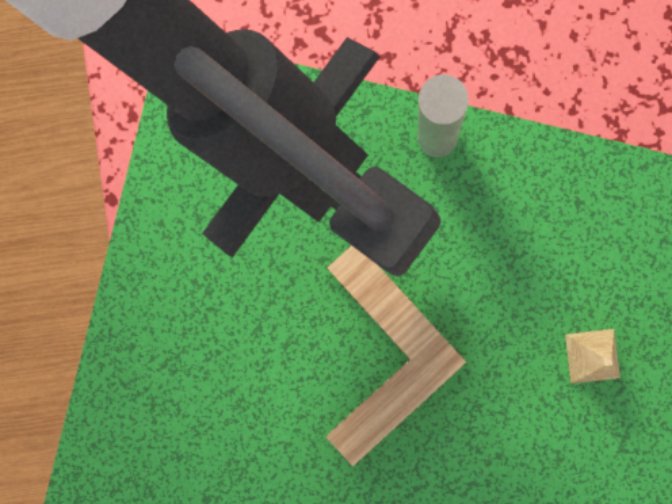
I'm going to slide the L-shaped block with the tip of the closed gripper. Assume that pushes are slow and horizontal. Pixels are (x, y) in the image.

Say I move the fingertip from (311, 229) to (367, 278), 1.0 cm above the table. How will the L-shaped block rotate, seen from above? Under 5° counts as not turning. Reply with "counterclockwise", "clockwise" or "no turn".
clockwise
